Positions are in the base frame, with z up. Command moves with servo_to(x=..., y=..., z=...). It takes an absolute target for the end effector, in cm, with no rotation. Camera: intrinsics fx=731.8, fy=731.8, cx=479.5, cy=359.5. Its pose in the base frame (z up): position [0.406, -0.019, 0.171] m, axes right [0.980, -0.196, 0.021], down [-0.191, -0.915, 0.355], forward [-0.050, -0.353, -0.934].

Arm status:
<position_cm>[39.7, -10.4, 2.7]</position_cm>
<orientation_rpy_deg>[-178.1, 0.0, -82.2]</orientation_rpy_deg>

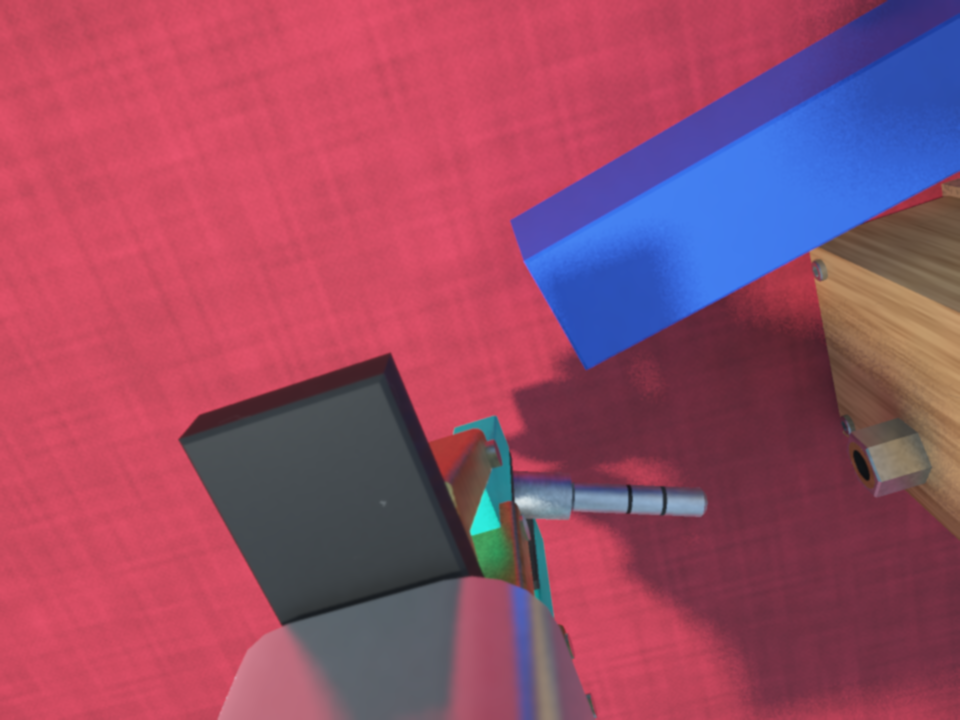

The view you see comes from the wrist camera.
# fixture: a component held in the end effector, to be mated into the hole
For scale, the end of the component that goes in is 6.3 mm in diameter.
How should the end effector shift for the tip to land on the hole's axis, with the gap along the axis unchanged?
servo_to(x=39.7, y=-10.3, z=3.1)
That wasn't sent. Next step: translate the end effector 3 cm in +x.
servo_to(x=42.7, y=-10.4, z=2.7)
